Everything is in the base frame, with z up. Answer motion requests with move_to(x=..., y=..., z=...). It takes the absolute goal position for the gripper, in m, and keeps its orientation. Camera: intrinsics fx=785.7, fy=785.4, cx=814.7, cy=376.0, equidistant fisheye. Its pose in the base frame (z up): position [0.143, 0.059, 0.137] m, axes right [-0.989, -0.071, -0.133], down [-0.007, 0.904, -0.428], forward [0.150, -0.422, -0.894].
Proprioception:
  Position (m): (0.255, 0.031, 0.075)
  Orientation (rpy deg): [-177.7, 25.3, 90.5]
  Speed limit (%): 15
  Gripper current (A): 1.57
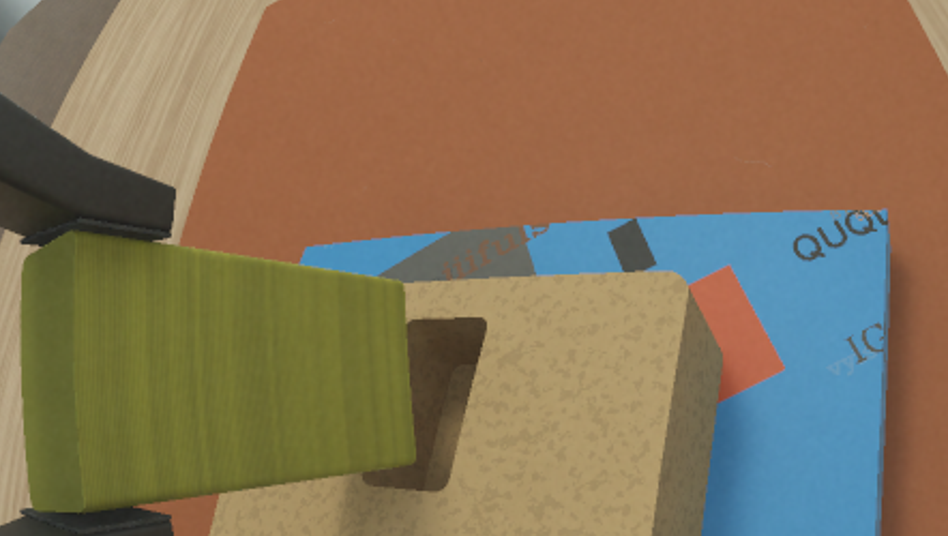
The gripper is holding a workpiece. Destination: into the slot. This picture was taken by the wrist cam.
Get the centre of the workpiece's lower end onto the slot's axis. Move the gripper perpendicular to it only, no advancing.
move_to(x=0.247, y=0.032, z=0.075)
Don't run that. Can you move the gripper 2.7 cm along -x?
move_to(x=0.228, y=0.031, z=0.075)
